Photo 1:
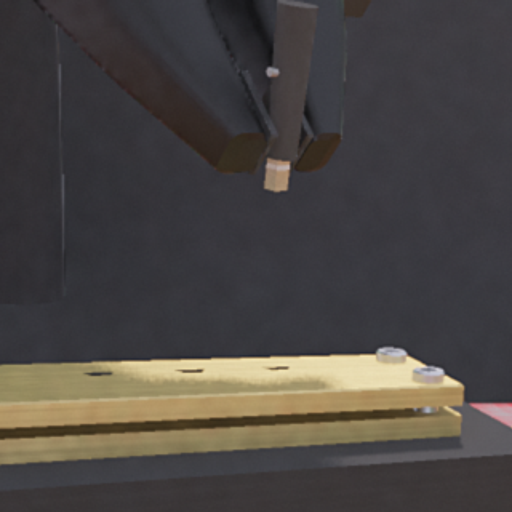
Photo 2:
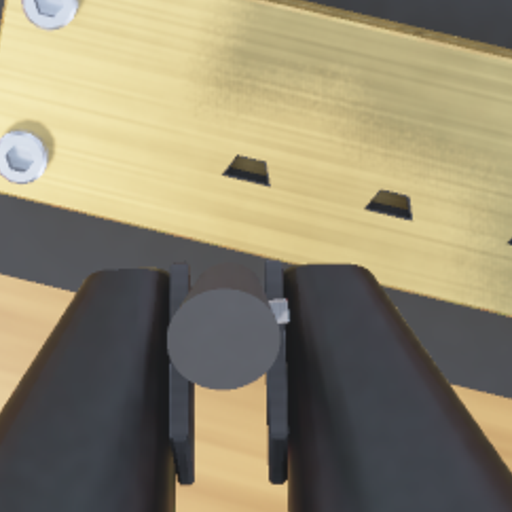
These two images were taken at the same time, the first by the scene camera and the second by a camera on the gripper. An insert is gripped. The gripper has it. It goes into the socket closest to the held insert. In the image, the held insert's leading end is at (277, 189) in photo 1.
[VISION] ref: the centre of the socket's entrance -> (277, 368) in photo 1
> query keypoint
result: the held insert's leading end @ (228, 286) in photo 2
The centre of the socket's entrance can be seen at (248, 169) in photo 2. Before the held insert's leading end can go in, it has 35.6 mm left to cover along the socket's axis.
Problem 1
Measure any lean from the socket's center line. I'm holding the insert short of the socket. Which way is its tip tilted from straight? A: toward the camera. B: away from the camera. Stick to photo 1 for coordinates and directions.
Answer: B
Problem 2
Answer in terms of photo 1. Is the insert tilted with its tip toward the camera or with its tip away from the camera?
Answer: It's tilted 11° with its tip away from the camera.
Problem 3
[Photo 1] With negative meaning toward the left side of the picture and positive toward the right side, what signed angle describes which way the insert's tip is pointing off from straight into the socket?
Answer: -4°
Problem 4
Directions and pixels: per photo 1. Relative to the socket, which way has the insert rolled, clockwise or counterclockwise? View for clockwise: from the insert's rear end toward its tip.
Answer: Counterclockwise
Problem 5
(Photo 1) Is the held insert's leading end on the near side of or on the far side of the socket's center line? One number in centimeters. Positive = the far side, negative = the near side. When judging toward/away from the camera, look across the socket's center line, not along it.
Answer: 0.31
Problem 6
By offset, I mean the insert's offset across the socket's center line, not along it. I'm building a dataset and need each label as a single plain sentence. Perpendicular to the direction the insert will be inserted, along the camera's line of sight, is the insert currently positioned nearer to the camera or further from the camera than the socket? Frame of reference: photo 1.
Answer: It is positioned further from the camera.
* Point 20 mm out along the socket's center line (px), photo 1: (280, 270)
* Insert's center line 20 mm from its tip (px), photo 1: (288, 86)
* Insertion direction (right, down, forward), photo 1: [-0.07, 0.96, 0.26]
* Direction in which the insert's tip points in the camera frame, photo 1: [-0.17, 0.89, 0.43]
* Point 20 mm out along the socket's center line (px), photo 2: (242, 212)
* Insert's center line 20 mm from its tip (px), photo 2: (226, 312)
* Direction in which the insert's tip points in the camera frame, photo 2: [0.08, -0.14, 0.99]
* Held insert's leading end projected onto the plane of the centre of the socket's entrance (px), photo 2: (243, 195)
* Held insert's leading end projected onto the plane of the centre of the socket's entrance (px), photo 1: (272, 364)
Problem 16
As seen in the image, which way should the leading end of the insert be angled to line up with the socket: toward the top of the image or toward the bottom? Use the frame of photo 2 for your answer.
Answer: top
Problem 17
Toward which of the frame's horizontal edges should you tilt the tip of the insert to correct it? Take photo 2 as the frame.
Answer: Toward the top edge
